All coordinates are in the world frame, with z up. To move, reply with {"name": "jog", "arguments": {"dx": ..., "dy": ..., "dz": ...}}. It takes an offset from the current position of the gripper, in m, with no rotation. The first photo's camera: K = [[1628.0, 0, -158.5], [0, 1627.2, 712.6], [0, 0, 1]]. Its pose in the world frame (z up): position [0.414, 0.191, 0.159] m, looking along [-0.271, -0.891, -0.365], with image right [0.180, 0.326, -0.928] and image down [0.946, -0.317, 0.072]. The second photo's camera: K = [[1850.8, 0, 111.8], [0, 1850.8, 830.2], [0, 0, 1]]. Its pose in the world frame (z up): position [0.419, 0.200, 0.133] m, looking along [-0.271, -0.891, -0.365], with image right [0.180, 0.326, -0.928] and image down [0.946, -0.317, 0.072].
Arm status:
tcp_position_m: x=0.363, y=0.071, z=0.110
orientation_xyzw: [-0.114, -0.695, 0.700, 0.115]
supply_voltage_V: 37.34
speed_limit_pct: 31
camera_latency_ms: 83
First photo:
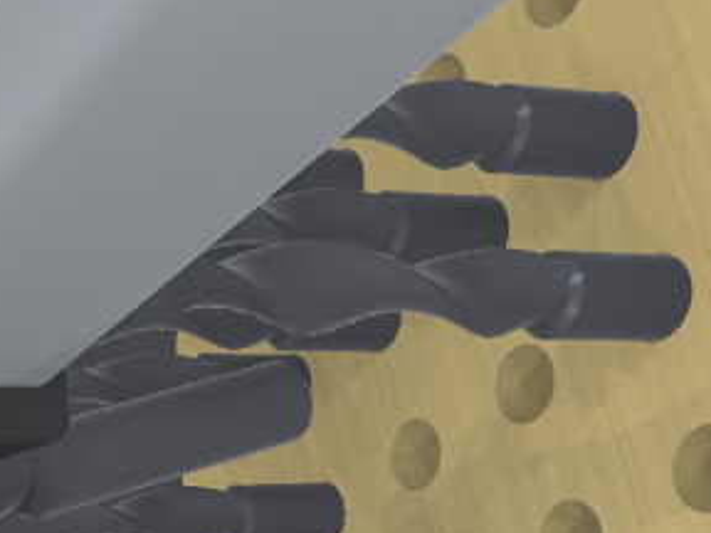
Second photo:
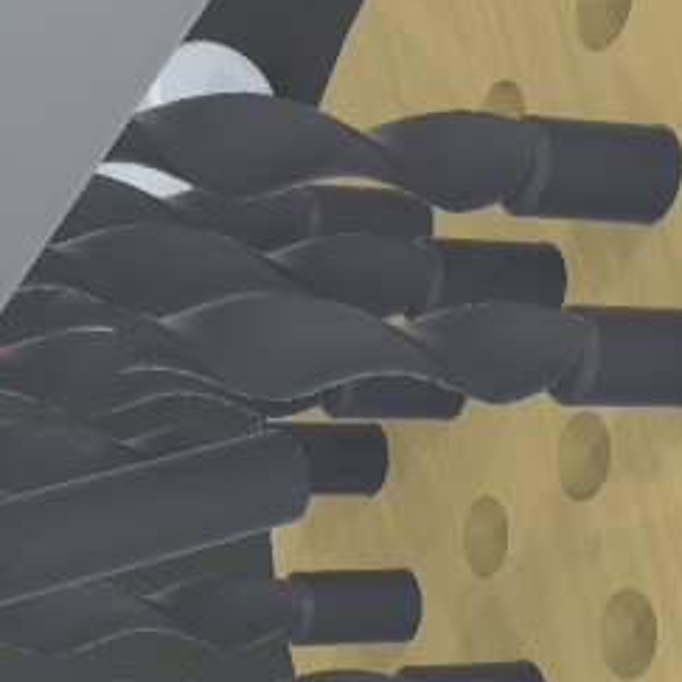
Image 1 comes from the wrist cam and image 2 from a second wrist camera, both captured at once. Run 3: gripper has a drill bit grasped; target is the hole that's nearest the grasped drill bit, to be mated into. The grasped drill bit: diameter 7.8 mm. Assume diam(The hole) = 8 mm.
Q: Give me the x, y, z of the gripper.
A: x=0.363, y=0.071, z=0.110

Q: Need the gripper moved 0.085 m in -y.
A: {"name": "jog", "arguments": {"dx": 0.000, "dy": -0.085, "dz": 0.000}}

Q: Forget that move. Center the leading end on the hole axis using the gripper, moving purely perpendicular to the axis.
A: {"name": "jog", "arguments": {"dx": -0.002, "dy": -0.001, "dz": 0.000}}

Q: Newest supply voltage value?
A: 37.34 V
